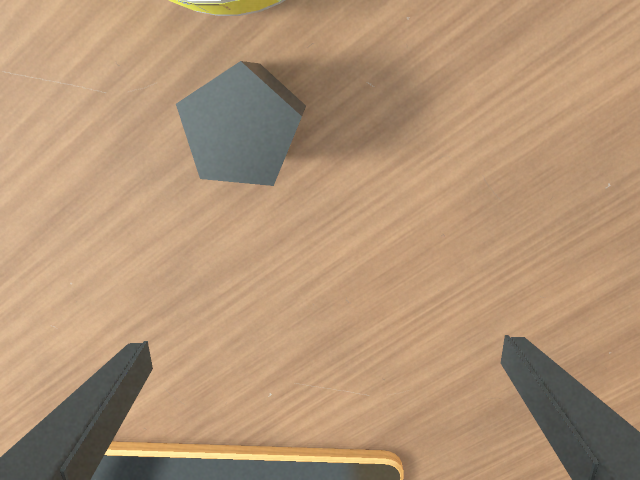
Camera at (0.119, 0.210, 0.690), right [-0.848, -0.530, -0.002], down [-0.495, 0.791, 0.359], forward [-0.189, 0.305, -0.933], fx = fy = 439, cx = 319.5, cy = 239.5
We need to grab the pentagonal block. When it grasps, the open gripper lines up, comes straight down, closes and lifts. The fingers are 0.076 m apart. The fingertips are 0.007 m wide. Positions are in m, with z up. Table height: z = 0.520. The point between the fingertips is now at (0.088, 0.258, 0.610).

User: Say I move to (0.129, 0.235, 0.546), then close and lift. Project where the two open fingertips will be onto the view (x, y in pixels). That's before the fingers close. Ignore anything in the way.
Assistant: (134, 126) and (371, 121)

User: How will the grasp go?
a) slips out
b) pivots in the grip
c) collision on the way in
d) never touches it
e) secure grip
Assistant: e

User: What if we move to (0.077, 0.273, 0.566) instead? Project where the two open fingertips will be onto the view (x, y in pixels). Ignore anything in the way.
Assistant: (210, 320) and (444, 316)

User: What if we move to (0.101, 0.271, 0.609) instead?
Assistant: (75, 365) and (415, 360)

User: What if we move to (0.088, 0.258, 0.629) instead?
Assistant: (111, 420) and (544, 414)

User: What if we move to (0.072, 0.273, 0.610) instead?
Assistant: (186, 430) and (512, 425)
